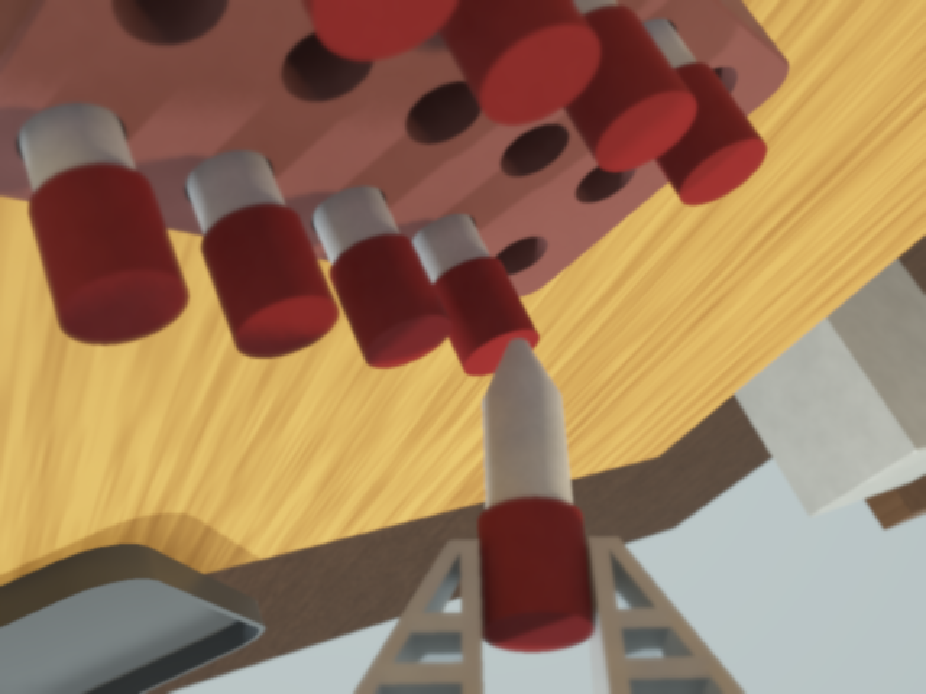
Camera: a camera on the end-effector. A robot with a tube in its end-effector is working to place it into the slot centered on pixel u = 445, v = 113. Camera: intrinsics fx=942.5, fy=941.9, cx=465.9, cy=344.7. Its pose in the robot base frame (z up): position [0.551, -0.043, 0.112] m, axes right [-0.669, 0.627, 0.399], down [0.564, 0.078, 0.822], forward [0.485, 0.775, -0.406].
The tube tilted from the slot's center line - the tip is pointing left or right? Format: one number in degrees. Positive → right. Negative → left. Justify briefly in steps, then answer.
Tip at (518, 344)
30 mm back along its center line: (531, 542)
If it were straight, that would be at (618, 538)
The difference has a component of 74.8 px left
At about 8.09 px/mm, that's 74.8 / 8.09 = 9.2 mm
Its tail end leans asin(9.2 / 30) = 18° that way, so its tip points right
Answer: +18

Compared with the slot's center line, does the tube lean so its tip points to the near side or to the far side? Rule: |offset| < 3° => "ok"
Far side

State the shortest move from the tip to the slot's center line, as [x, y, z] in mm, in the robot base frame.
[-12.8, -12.0, 0.0]

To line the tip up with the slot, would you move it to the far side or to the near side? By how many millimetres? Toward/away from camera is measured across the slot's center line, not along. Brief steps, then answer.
Tip at (518, 344), slot at (445, 113)
Gap along the axis ≈ 28.0 mm
Pushed straight in, it lands at (440, 192)
Its miss has a component of 66.8 px to the far side
Scale that way ≈ 4.05 px/mm
Offset = 66.8 / 4.05 = 16.5 mm
Answer: Near side, 16.5 mm

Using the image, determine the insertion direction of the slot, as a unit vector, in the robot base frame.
[0.00, 0.00, -1.00]

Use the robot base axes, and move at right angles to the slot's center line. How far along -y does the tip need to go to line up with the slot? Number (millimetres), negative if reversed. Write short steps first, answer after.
Move right ≈ 5.8 mm, along [-0.89, 0.46, 0.00]
Move to the far side ≈ -16.5 mm, along [0.46, 0.89, 0.00]
y: 5.8 × 0.46 + -16.5 × 0.89 = -12.0 mm
Answer: +12.0

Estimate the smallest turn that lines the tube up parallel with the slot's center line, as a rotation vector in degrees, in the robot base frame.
[-23, -8, 0]

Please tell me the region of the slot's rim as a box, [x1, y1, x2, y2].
[405, 81, 484, 144]

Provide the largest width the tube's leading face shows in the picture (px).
19 px

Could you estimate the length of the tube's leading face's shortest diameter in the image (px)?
11 px

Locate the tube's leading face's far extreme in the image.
(520, 349)

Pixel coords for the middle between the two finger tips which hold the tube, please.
(532, 551)

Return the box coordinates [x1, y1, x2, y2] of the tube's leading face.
[508, 338, 527, 349]

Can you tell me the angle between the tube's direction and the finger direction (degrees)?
0°

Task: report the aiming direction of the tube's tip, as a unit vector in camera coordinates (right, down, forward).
[-0.02, -0.80, 0.60]

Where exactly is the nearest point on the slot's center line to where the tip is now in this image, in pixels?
(533, 277)

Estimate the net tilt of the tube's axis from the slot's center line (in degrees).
25°
